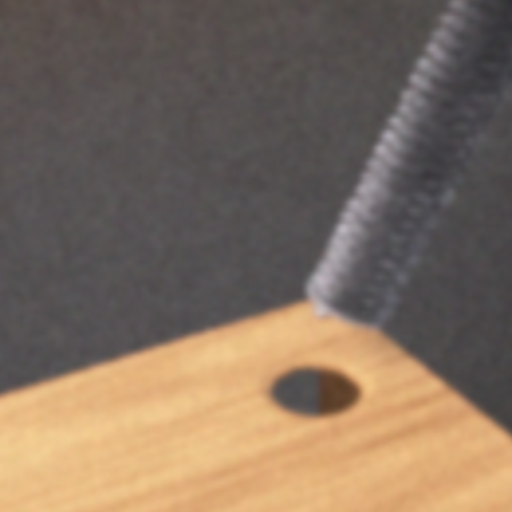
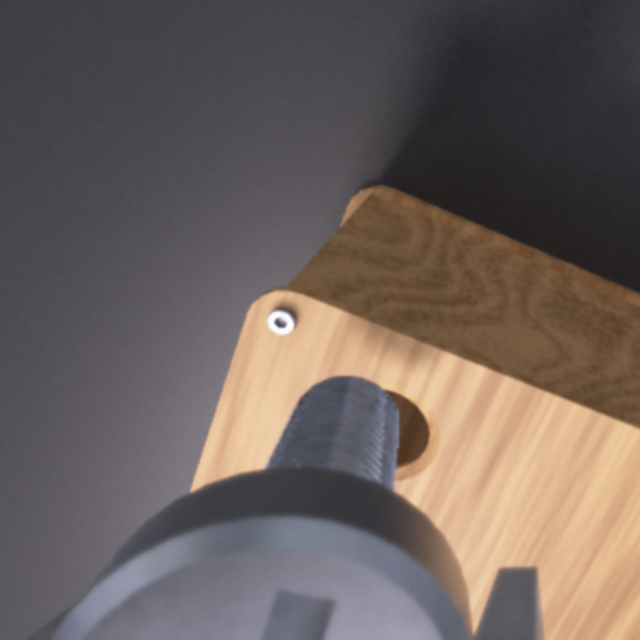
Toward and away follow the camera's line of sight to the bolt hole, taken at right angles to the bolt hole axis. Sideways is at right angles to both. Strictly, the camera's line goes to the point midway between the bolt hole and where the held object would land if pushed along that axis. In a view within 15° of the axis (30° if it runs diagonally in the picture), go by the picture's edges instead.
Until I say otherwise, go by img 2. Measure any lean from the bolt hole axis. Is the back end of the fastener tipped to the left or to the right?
right
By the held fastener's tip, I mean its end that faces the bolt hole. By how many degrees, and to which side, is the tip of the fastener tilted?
5° to the left
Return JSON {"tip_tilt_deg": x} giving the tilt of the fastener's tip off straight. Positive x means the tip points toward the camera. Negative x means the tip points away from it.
{"tip_tilt_deg": -24}
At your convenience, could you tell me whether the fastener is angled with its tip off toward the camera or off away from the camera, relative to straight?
Away
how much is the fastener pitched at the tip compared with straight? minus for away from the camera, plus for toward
-24°
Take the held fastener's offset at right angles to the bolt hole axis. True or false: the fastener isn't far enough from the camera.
True
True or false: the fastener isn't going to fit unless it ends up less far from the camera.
False
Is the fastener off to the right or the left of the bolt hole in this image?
The left
